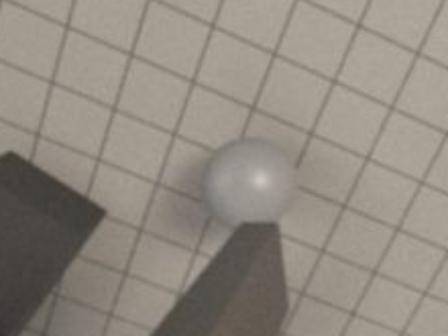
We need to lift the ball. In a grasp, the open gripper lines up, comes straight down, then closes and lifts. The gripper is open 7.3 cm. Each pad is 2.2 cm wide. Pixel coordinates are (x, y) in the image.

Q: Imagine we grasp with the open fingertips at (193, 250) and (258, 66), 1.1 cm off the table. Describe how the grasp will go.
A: It's held firmly, and lifts cleanly.
